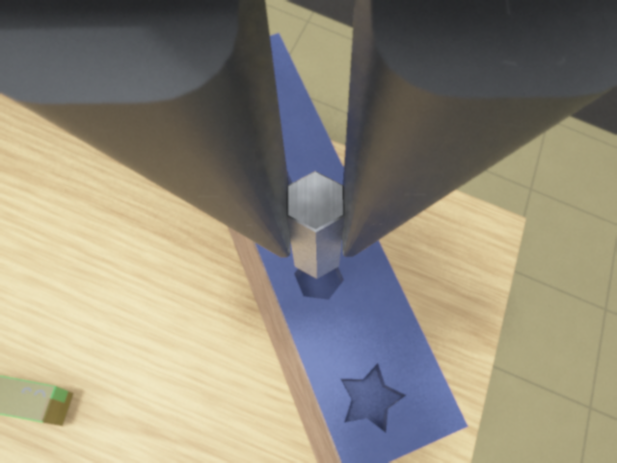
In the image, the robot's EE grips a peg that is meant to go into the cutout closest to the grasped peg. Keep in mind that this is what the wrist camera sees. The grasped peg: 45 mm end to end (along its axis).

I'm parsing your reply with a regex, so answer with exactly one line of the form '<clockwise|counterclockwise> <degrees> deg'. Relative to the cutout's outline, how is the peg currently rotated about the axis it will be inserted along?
clockwise 22.4 deg

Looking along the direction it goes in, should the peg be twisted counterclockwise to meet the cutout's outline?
Yes.

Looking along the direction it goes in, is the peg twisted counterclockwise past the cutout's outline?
No.
